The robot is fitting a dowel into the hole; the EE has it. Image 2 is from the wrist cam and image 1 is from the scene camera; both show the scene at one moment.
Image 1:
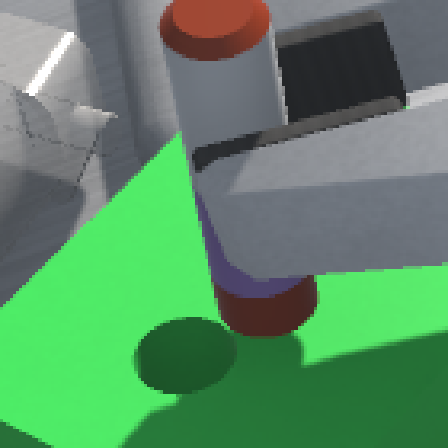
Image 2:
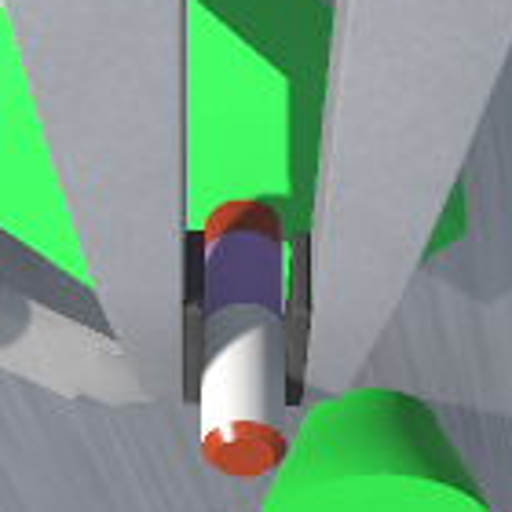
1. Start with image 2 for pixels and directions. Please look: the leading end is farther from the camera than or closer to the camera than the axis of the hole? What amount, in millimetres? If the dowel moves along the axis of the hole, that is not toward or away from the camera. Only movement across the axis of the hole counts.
Closer, 7.3 mm
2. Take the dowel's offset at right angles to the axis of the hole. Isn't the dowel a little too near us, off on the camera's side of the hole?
Yes
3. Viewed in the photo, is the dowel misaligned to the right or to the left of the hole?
Left
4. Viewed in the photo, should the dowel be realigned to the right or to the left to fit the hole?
Right
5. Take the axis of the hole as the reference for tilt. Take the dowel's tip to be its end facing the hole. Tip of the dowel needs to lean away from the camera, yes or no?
No
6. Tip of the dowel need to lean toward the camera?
Yes
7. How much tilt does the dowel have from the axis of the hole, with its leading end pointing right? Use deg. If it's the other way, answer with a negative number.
0
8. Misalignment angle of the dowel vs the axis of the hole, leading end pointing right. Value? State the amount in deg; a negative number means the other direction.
0
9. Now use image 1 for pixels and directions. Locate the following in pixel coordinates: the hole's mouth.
(184, 355)
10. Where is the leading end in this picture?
(269, 310)
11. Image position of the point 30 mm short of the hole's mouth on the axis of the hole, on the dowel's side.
(107, 71)
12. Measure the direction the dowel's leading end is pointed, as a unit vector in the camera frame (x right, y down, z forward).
[0.01, 0.59, 0.81]
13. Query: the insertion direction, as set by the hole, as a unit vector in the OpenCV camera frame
[0.04, 0.59, 0.81]
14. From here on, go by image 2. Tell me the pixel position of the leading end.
(243, 220)
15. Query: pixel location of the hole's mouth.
(253, 257)
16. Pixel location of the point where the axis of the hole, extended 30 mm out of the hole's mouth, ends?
(252, 485)
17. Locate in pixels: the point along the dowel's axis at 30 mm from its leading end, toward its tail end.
(243, 449)
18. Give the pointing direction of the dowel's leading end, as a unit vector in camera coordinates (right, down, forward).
[-0.01, -0.83, 0.55]
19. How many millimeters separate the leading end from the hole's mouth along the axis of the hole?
1.9 mm
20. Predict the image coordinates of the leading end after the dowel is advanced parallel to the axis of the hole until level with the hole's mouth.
(243, 206)
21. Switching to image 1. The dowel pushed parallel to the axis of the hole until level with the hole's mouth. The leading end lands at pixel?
(273, 327)
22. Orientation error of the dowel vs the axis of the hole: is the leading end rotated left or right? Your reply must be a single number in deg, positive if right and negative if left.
-2
